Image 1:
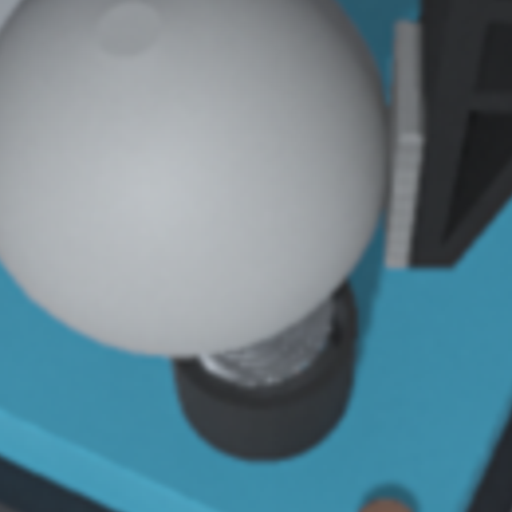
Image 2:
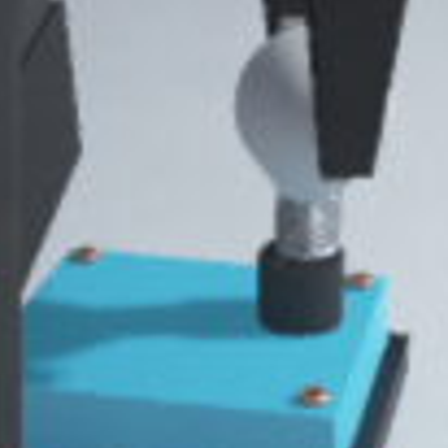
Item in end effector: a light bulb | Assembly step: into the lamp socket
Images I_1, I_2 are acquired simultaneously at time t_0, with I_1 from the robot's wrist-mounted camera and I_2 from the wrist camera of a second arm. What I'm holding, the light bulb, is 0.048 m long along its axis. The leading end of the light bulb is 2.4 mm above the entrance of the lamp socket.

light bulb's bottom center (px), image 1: [261, 318]
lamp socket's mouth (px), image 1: [261, 318]
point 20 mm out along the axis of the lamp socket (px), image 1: [257, 220]
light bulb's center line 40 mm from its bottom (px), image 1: [157, 92]
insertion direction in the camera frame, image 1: [-0.03, 0.47, 0.88]
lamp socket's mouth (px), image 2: [301, 252]
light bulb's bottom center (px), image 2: [306, 241]
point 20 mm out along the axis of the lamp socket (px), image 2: [302, 163]
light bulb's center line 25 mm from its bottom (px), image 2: [312, 137]
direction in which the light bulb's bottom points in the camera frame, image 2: [-0.08, 0.88, 0.47]
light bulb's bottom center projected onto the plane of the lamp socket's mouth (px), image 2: [306, 252]
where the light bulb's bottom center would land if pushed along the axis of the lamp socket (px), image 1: [261, 328]

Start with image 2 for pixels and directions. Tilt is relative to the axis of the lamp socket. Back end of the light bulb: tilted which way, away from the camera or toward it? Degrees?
Toward the camera, 9°

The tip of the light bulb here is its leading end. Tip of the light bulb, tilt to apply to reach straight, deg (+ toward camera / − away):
9°

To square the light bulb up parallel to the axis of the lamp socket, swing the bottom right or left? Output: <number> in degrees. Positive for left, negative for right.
-2

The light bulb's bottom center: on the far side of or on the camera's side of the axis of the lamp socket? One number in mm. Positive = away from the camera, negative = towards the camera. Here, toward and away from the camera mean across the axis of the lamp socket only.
0.3
